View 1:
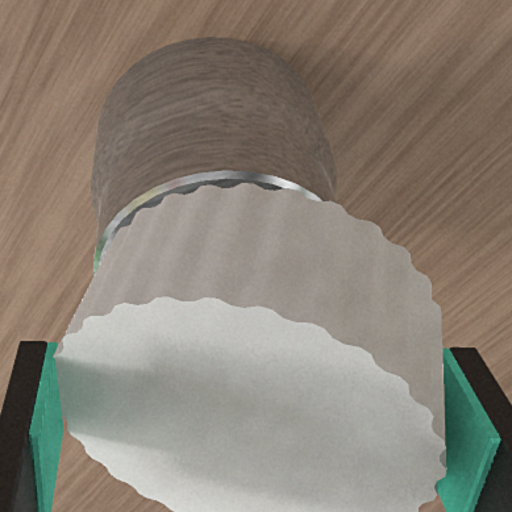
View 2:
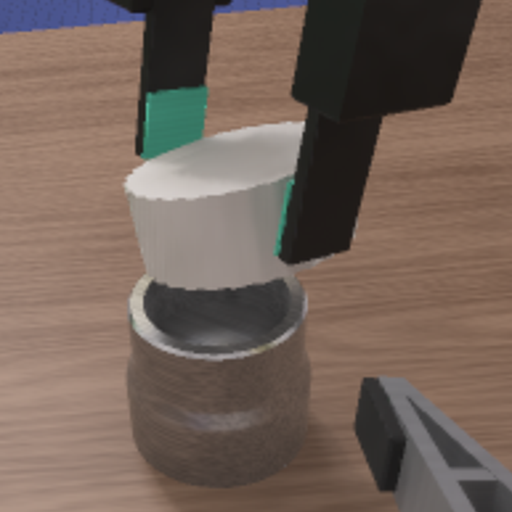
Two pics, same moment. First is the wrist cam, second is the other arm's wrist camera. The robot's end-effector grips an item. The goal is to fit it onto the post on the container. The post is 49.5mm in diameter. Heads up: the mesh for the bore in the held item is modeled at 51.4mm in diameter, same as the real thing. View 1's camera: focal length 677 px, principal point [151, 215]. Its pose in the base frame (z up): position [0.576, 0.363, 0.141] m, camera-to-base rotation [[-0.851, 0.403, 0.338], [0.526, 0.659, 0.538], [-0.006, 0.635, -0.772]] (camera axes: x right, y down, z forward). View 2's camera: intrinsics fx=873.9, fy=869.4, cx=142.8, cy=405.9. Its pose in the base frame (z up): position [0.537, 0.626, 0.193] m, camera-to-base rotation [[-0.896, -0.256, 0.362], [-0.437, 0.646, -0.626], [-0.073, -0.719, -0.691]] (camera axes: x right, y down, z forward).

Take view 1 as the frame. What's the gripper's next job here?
Swing the item's rear end 16° right, pivoting on its leading end. Shift the item 6 mm left and 7 mm away from the camera. Then push it straight on.
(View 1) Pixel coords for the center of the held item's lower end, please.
[260, 319]
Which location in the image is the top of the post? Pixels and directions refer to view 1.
[221, 278]
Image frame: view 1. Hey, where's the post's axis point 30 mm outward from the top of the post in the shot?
[235, 412]
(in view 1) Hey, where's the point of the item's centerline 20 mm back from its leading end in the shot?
[236, 420]
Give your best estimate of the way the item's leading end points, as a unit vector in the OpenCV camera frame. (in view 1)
[0.29, -0.62, 0.73]
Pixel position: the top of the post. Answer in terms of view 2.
[216, 298]
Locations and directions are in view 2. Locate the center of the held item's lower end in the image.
[249, 243]
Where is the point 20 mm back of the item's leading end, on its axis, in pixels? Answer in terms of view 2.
[234, 168]
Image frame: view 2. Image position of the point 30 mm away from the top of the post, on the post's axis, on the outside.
[214, 202]
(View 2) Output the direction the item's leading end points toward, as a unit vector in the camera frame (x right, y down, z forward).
[0.24, 0.84, 0.49]
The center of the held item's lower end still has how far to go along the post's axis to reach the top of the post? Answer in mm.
17 mm
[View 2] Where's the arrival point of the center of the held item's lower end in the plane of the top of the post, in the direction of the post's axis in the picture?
[248, 296]
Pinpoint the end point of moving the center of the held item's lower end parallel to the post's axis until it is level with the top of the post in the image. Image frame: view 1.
[249, 249]
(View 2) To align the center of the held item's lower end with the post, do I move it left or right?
left
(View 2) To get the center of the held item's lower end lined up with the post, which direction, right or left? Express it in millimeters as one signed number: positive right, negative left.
-9
